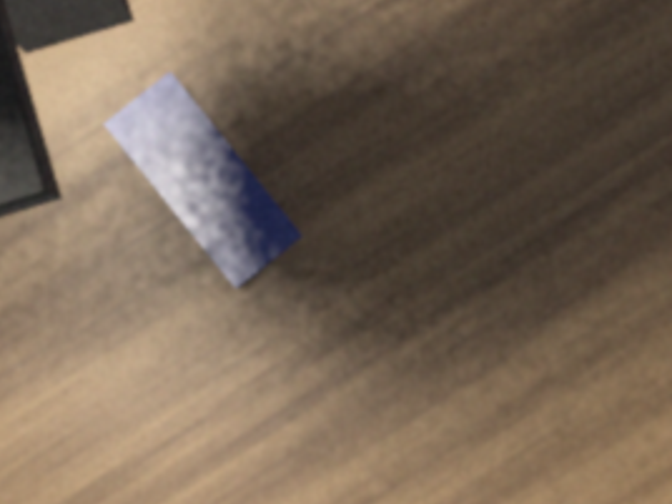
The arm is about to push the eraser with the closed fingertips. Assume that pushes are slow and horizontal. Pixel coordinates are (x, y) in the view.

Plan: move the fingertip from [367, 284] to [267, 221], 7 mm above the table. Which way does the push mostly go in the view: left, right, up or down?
left

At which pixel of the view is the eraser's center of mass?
[204, 181]

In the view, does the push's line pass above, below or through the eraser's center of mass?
Through it

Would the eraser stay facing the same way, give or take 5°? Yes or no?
Yes
